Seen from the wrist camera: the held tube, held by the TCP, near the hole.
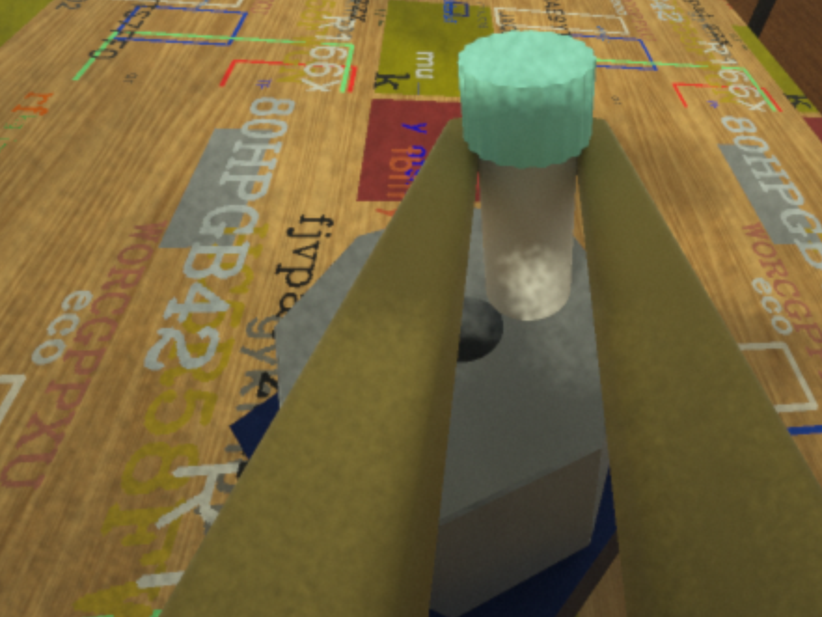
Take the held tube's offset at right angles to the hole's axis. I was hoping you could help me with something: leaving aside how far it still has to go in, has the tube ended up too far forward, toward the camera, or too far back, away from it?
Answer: forward
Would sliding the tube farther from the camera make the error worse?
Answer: No
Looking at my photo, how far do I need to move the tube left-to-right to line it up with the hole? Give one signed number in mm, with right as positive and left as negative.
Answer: -15.0 mm
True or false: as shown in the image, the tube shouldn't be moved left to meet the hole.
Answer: False
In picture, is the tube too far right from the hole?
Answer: Yes
